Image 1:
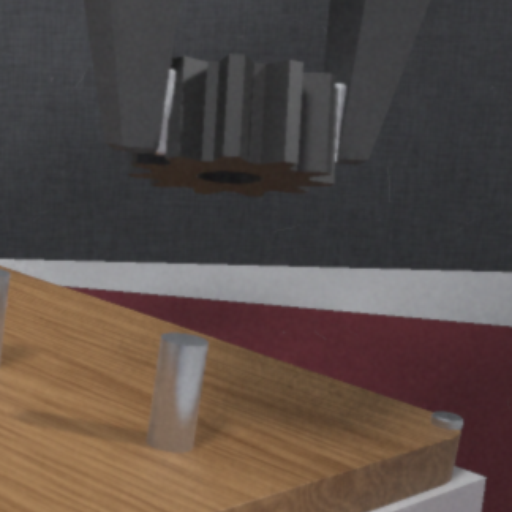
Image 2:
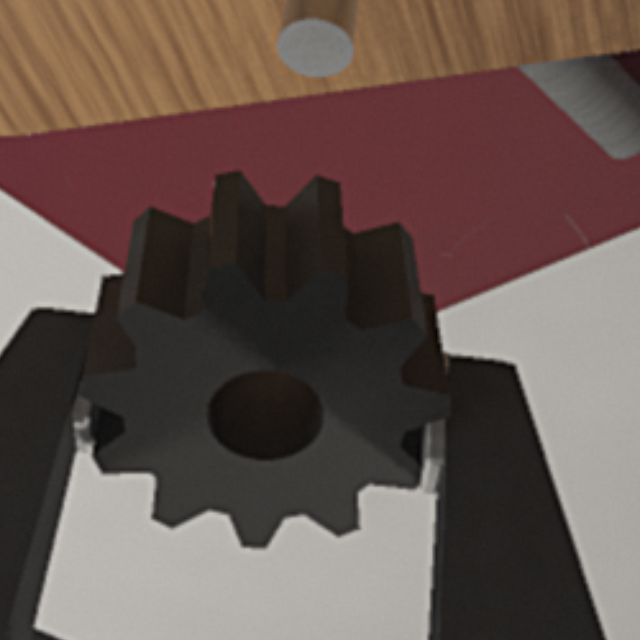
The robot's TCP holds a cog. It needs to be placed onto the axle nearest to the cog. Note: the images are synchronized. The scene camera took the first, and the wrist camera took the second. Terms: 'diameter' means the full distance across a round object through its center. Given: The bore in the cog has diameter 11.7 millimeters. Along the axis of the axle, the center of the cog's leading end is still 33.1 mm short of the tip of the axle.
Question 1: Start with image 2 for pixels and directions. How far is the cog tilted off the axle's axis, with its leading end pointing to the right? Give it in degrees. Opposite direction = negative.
-5
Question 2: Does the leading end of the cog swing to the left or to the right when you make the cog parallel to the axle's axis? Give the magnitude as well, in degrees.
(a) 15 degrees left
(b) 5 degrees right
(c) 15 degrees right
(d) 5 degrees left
b
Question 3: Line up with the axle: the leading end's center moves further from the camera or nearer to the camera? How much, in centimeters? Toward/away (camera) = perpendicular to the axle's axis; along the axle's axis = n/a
nearer, 0.93 cm
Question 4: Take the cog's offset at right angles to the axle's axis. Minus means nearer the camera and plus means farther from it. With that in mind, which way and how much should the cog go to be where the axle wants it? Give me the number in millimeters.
-9.3 mm
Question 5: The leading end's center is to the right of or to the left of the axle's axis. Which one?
left
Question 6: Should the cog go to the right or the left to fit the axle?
It should go to the right.
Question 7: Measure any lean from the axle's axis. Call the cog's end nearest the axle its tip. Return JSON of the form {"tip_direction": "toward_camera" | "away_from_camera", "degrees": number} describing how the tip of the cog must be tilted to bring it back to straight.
{"tip_direction": "toward_camera", "degrees": 19}
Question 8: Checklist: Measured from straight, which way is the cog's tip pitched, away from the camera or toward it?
The tip is pitched 19° away from the camera.
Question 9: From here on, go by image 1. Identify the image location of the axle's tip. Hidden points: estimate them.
[184, 339]
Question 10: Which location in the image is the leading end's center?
[229, 177]
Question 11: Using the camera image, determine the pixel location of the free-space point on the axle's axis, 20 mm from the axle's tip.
[199, 237]
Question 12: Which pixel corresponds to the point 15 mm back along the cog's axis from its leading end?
[234, 95]
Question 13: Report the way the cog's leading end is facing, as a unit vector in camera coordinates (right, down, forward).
[-0.07, 0.99, -0.10]
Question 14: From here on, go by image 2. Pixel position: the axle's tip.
[315, 48]
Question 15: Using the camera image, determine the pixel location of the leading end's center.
[266, 314]
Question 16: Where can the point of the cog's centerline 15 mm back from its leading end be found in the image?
[265, 401]
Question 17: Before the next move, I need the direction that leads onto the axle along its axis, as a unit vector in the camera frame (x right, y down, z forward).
[0.11, -0.79, 0.61]
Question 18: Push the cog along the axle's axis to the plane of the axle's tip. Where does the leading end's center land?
[300, 102]
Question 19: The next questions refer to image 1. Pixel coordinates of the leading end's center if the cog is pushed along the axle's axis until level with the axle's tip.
[203, 353]
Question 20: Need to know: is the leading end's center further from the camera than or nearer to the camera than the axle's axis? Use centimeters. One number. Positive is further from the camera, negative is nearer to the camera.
-0.85
